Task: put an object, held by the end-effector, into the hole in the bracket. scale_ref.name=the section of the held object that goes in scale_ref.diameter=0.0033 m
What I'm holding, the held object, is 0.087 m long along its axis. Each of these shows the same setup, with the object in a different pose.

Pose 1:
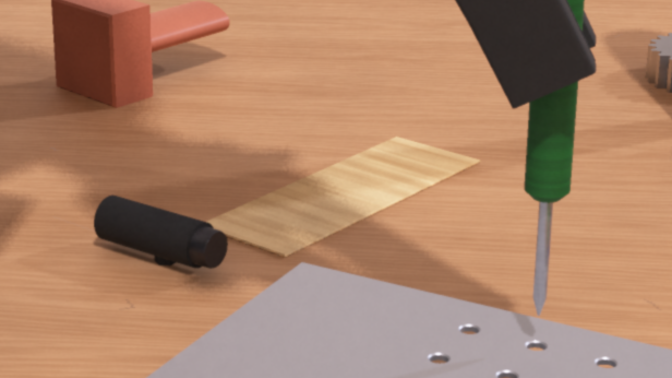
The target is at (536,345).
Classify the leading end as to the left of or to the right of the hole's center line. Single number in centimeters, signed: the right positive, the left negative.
0.00
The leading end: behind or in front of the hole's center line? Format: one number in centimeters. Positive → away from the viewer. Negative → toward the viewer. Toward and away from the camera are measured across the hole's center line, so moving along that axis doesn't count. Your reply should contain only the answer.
0.00
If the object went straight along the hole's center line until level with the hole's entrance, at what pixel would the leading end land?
(536,345)

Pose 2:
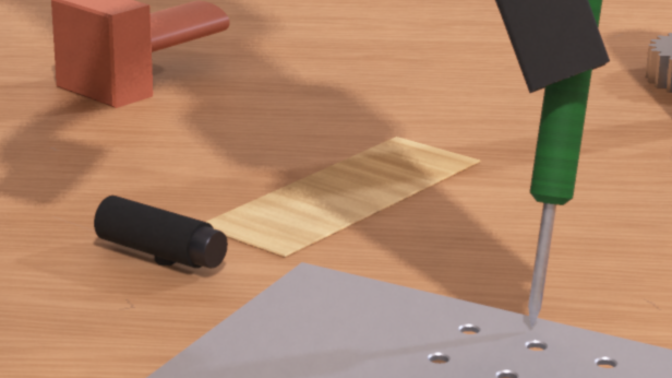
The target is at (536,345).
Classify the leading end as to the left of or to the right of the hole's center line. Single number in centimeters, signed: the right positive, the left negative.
-0.14
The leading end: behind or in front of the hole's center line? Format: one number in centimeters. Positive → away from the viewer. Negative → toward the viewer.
0.77
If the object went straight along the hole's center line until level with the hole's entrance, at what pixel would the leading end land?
(531,331)

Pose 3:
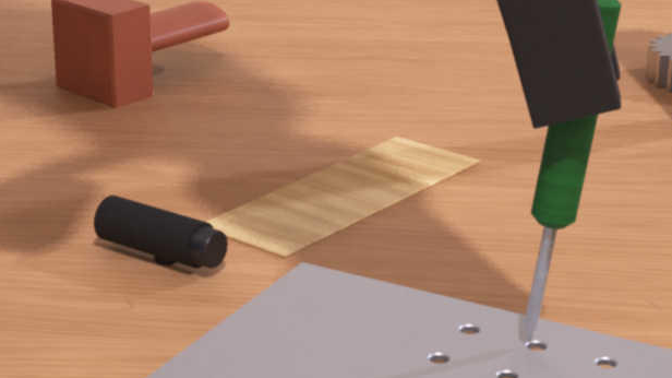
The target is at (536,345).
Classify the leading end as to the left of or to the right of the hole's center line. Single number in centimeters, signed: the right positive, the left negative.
-0.23
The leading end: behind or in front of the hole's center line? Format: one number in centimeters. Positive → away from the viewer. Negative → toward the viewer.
-0.07
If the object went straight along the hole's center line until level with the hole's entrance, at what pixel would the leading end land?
(526,346)

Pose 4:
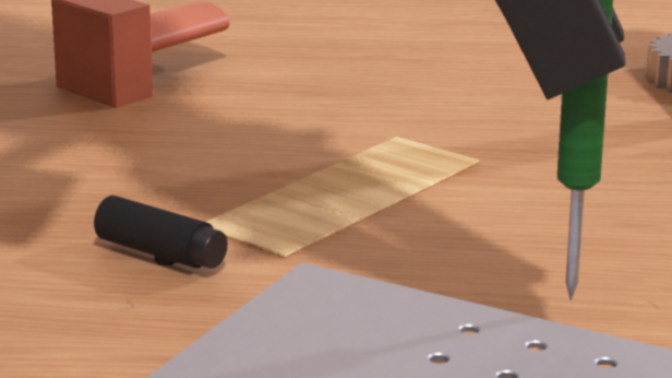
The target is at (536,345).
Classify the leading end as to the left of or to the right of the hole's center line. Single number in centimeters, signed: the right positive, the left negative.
0.75
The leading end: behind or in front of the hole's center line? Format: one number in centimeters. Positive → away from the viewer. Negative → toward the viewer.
2.28
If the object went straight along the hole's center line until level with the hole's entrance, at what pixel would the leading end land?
(570,307)

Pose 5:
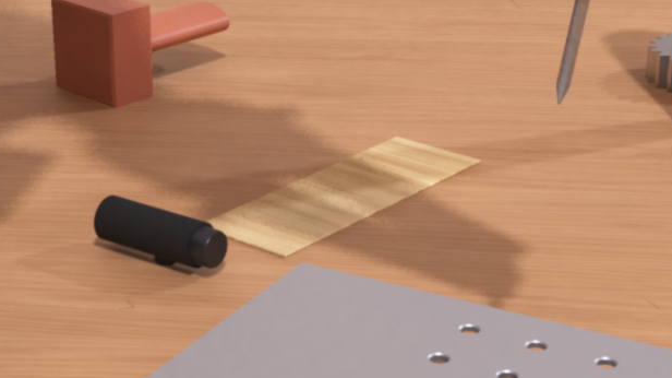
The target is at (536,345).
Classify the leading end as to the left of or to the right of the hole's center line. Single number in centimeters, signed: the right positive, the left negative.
0.13
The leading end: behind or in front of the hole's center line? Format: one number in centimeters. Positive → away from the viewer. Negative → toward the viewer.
1.08
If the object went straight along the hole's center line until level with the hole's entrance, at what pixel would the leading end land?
(543,326)

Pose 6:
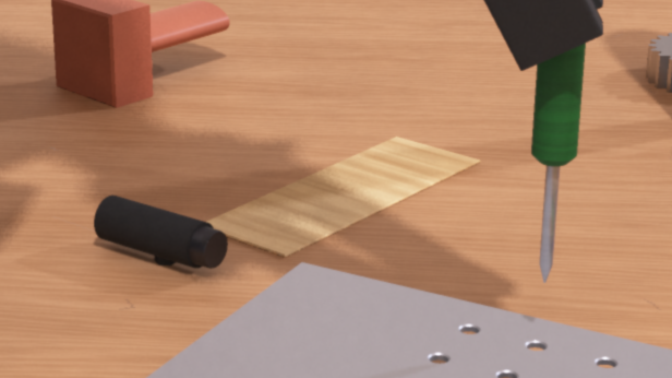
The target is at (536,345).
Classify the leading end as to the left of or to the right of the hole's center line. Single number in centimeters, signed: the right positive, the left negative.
0.09
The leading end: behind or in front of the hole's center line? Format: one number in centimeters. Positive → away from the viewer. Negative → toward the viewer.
0.40
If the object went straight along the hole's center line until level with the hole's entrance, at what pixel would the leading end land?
(540,338)
